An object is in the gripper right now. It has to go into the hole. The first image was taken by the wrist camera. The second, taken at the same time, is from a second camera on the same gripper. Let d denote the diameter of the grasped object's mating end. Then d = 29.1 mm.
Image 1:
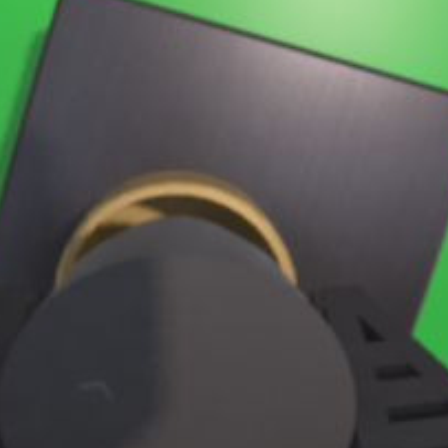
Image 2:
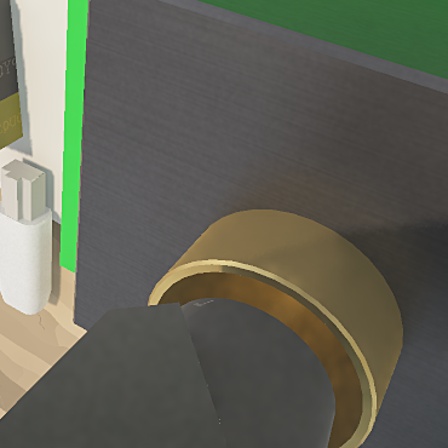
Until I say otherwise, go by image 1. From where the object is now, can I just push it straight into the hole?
Yes. It's lined up and straight, so slide it straight in.
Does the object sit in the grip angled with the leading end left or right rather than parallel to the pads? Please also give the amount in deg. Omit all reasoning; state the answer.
0°
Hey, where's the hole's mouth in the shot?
(175, 301)
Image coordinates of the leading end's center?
(175, 304)
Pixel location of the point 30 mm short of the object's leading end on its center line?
(176, 399)
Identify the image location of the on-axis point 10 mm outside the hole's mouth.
(175, 325)
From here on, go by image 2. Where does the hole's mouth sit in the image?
(249, 367)
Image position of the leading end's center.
(244, 375)
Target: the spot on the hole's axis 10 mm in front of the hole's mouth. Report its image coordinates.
(214, 423)
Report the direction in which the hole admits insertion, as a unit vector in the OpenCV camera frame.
[0.51, -0.43, 0.75]
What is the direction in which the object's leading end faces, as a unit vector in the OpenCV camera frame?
[0.51, -0.42, 0.75]
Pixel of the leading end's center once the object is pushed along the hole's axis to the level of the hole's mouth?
(249, 367)
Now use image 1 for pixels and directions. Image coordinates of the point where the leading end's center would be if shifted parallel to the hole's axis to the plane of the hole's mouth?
(175, 300)
